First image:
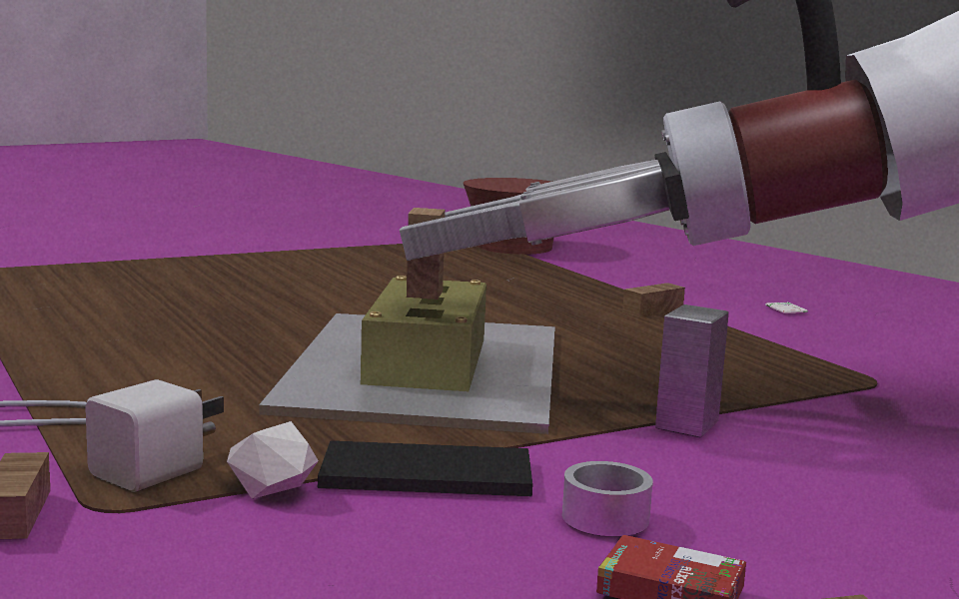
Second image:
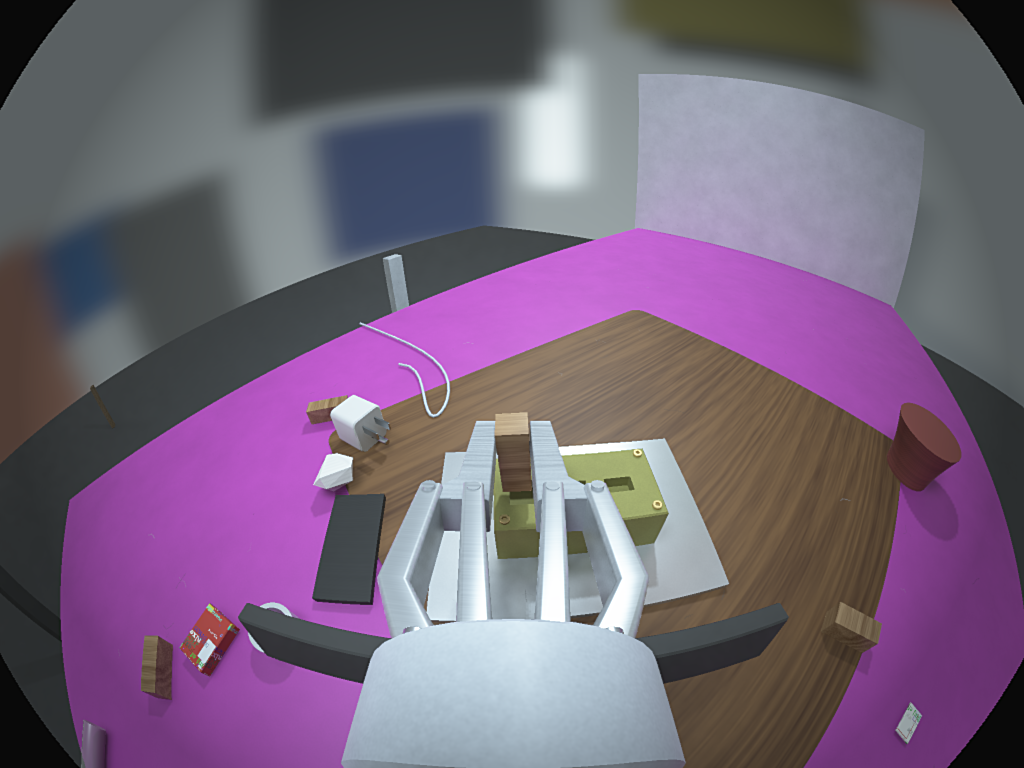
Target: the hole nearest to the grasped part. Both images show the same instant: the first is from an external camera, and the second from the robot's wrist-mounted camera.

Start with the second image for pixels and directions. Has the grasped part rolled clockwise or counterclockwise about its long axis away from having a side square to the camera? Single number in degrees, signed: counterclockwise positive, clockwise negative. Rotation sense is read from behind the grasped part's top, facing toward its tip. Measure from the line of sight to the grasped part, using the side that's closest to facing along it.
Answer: -4
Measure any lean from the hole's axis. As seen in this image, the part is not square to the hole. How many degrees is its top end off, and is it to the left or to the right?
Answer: 2 degrees, to the left
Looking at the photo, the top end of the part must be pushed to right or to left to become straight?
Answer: right
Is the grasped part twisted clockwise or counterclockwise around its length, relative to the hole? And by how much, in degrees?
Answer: Clockwise, 2°
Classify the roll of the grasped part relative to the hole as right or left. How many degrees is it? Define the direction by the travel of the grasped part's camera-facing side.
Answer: Left, 2°
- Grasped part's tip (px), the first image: (424,294)
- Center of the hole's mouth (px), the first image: (425,313)
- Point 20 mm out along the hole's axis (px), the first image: (426,271)
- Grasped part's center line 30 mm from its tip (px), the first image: (426,230)
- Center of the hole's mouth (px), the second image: (524,492)
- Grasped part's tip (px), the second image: (517,480)
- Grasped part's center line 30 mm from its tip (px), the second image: (512,438)
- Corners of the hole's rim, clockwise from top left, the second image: (508,481), (538,479), (541,503), (509,505)
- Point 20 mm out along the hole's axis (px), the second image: (524,467)
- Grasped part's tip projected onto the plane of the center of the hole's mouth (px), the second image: (517,492)
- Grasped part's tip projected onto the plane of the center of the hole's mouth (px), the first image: (424,315)
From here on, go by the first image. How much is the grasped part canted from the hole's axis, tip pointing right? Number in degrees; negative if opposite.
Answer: 0
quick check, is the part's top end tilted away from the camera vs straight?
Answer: no
